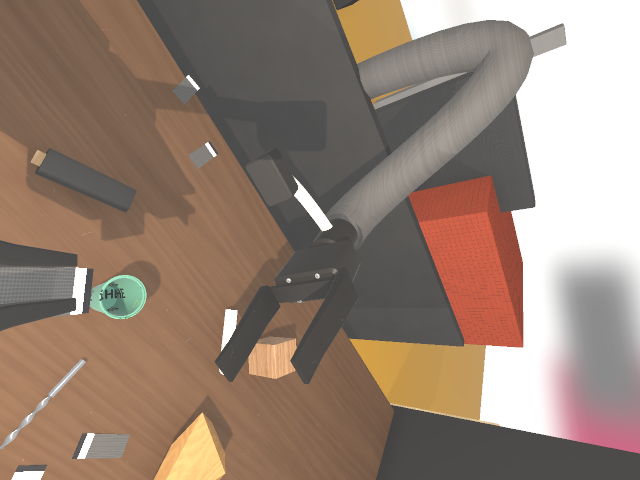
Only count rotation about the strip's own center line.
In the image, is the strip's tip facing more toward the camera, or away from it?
Away

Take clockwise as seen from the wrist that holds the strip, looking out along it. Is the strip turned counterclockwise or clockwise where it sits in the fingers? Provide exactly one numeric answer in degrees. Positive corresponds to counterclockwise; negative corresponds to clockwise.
-3
